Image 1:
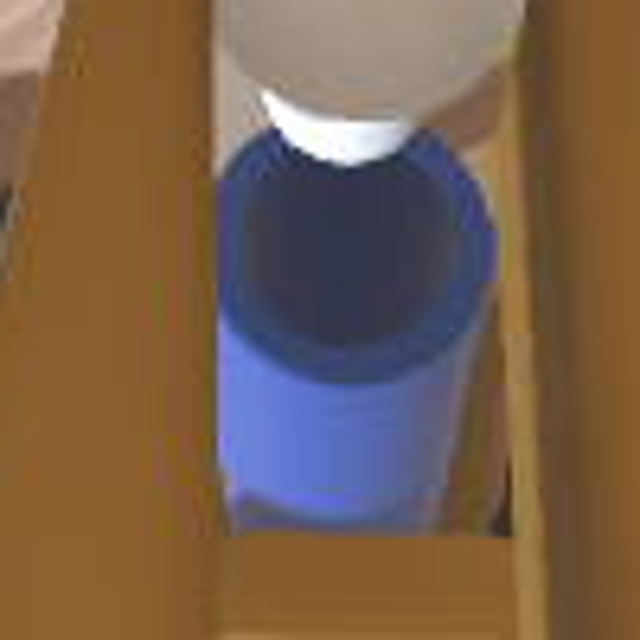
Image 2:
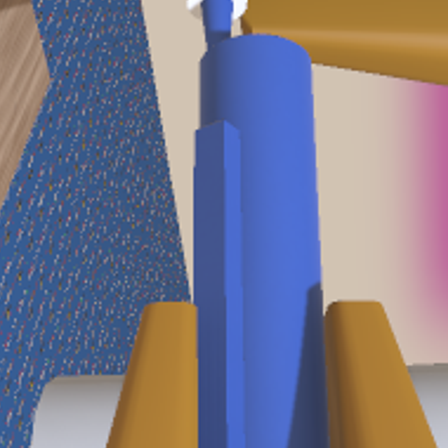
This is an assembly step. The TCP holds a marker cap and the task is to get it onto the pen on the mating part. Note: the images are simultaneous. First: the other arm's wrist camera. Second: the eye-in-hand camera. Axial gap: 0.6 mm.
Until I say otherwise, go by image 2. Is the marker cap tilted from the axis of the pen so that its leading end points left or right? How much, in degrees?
1° right

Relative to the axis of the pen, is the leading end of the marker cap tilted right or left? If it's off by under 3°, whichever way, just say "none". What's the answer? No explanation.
none

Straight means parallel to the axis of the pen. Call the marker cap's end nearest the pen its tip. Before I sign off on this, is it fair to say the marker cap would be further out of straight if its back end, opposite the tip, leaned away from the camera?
Yes

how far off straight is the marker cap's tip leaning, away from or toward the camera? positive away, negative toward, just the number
-2°

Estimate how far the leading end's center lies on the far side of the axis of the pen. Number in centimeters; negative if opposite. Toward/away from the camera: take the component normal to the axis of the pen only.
+0.04

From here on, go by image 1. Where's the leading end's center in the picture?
(346, 241)

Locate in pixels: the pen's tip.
(338, 145)

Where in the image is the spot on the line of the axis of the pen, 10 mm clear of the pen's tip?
(327, 225)

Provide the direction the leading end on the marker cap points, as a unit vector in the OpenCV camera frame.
[-0.05, -0.42, -0.91]

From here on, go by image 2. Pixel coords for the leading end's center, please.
(255, 64)

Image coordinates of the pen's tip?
(218, 58)

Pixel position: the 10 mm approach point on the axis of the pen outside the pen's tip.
(219, 143)

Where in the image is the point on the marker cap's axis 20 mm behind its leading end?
(259, 245)

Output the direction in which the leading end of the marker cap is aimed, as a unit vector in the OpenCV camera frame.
[-0.01, -0.92, 0.39]

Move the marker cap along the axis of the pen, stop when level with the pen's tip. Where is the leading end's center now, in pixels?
(254, 60)

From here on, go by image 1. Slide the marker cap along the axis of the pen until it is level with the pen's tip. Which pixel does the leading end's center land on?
(347, 236)

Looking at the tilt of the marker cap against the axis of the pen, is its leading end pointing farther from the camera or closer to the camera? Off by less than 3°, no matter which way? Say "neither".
neither

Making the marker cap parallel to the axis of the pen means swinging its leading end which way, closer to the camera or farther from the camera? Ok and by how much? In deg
1° farther
